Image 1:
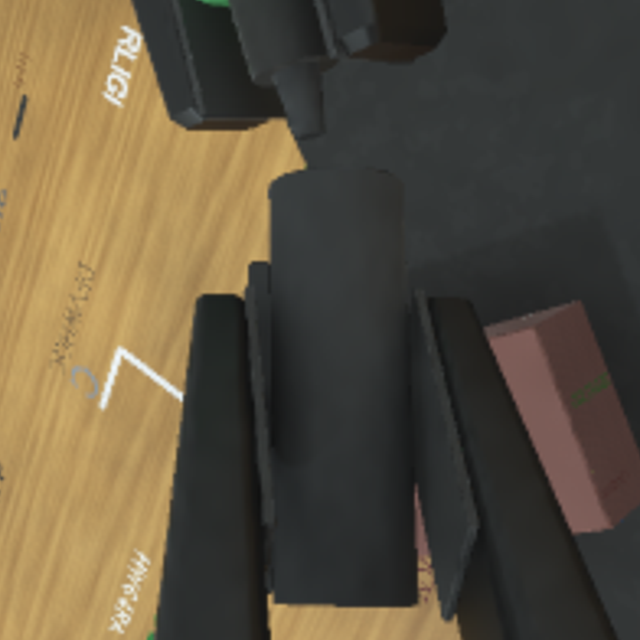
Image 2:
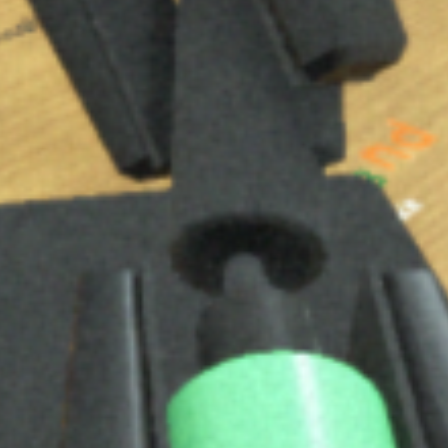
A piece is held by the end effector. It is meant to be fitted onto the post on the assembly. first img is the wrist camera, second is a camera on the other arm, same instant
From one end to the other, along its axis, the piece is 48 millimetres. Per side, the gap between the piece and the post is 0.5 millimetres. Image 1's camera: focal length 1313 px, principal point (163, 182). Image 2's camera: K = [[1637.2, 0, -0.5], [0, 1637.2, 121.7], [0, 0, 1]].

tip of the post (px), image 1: (312, 135)
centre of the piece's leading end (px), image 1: (335, 184)
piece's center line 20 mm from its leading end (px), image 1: (339, 350)
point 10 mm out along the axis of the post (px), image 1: (332, 217)
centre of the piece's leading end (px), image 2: (247, 259)
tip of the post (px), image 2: (243, 268)
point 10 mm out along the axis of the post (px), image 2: (231, 200)
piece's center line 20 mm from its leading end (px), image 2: (247, 105)
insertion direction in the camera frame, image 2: [0.00, 0.61, -0.79]
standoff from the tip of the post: 5.7 mm
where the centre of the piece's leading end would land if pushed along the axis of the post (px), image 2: (254, 298)
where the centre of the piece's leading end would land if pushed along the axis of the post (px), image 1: (323, 139)
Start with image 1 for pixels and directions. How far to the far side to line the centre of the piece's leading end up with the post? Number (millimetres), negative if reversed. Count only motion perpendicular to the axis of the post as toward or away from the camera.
-4.1
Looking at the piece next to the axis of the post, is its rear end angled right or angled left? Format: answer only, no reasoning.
left
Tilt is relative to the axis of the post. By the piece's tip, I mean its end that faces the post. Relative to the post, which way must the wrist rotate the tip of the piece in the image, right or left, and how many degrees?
Left, 12 degrees
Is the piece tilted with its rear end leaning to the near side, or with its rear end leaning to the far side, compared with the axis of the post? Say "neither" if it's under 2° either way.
near side
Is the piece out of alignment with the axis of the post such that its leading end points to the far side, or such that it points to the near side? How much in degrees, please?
8° to the far side
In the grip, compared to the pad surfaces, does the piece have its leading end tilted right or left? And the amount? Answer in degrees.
0°
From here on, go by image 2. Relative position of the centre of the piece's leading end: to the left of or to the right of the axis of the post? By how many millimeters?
0.5 mm right
